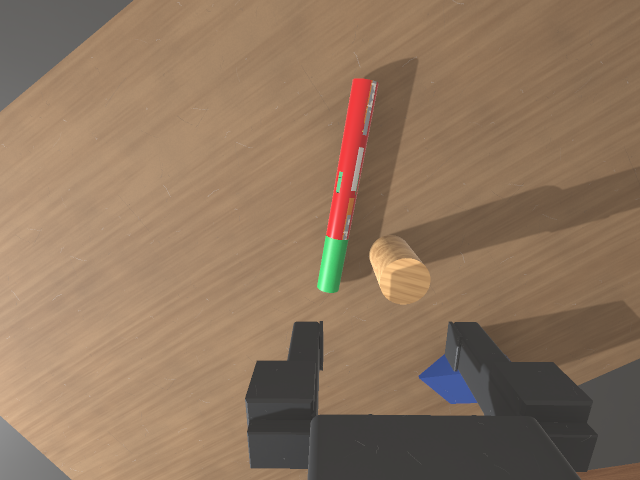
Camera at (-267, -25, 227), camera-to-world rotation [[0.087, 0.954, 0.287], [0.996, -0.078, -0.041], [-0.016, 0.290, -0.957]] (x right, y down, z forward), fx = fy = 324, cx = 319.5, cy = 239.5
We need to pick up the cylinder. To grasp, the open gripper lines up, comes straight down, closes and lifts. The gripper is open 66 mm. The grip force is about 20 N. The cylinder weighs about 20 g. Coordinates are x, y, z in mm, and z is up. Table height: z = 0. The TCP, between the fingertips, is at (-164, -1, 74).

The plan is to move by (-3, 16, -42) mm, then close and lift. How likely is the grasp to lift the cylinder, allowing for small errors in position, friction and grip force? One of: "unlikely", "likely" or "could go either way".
could go either way
